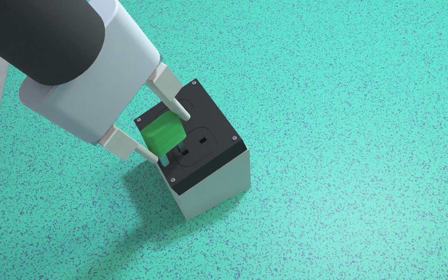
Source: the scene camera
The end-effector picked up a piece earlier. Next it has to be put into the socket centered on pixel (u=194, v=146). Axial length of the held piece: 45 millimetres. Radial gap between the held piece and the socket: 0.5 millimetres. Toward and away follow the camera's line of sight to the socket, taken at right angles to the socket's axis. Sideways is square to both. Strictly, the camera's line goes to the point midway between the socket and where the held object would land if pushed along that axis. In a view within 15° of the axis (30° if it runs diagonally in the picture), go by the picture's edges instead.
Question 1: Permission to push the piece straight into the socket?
Not yet. Swing the piece's back end 12.9 degrees to the left and 14.9 degrees nearer to the camera, pivoting on its tip. Roll it 19.9 degrees clockwise, as seen from its back end. Move the piece 22.2 mm to the right and 2.0 mm further from the camera. Then push it straight in.

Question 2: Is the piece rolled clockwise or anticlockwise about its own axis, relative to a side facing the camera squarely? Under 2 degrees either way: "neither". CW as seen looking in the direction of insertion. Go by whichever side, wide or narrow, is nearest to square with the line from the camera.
Anticlockwise
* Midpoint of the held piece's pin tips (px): [174, 157]
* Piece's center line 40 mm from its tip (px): [160, 127]
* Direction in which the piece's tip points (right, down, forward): [0.24, 0.74, 0.63]
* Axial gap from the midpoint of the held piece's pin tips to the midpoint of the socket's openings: 8.9 mm
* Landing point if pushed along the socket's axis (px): [177, 161]
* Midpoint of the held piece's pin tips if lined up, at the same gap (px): [190, 142]
